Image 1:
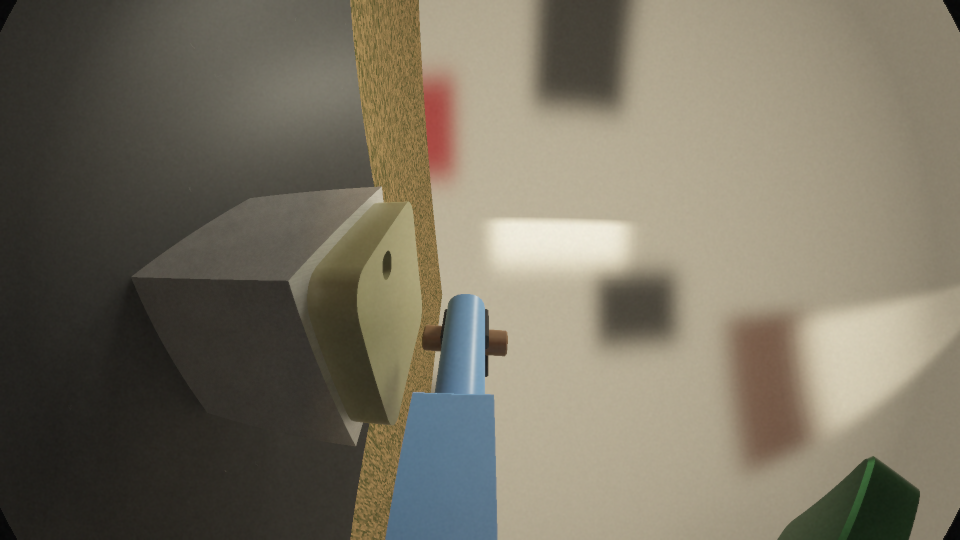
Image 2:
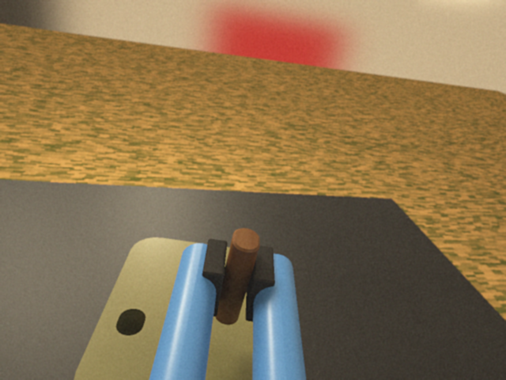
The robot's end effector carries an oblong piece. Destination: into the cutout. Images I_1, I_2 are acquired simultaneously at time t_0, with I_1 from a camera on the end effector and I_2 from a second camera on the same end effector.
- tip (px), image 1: (424, 337)
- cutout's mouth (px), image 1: (387, 265)
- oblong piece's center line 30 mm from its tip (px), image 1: (499, 343)
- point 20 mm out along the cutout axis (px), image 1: (443, 265)
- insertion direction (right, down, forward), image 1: [-1.00, 0.00, 0.01]
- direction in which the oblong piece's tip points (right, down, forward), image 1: [-1.00, -0.07, 0.02]
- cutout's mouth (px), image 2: (131, 321)
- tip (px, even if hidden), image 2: (226, 312)
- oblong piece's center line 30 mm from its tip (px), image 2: (244, 245)
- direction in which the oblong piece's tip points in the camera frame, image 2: [-0.22, 0.83, 0.51]
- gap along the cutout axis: 10.3 mm
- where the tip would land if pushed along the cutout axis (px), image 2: (222, 333)
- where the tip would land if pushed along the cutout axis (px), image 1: (399, 336)
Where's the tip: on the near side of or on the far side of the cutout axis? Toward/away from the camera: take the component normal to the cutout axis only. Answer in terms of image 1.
far side
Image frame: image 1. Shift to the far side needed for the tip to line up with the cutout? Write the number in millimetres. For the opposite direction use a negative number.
-18.1
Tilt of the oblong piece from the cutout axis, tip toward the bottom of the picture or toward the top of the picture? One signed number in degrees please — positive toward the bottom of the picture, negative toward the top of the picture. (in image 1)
-4
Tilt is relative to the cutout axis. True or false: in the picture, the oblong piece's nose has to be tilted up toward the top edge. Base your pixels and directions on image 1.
False
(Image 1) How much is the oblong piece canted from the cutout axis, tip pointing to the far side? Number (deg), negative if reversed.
0
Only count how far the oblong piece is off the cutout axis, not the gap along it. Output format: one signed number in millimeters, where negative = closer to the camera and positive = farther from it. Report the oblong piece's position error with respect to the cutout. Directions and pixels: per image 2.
-3.1
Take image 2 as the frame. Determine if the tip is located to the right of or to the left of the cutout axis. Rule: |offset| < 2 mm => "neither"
right
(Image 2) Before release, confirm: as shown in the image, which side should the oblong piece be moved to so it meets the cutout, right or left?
Left
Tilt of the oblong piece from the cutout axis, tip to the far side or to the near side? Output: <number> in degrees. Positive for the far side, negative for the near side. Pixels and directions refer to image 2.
3
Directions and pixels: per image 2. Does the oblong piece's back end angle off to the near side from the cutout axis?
yes
